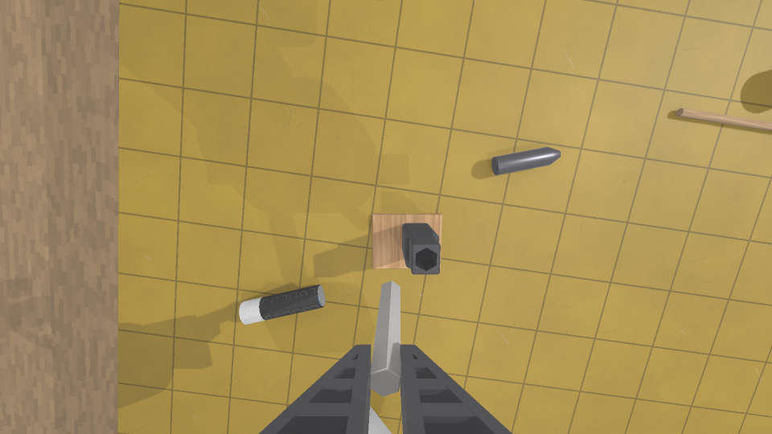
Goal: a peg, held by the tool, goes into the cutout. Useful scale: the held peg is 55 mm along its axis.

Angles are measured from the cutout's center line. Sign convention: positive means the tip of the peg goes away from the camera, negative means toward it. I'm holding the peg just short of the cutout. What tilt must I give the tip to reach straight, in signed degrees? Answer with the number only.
3.9
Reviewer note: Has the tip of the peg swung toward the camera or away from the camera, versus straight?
The tip has swung 3.9° toward the camera.
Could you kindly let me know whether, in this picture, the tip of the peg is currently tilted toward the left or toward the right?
The tip is tilted toward the right.
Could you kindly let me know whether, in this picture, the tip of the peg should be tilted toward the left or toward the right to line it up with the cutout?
The tip should be tilted toward the left.
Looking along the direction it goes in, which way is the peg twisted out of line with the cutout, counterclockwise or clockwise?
It's twisted 5.8° clockwise out of line.
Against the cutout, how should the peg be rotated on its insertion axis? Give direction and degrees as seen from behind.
Anticlockwise 5.8°
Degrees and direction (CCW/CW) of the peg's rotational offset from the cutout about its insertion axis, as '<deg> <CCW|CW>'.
5.8 CW
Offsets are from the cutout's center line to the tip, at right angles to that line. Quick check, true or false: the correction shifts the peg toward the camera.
True
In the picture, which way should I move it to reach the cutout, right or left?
right
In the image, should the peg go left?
No
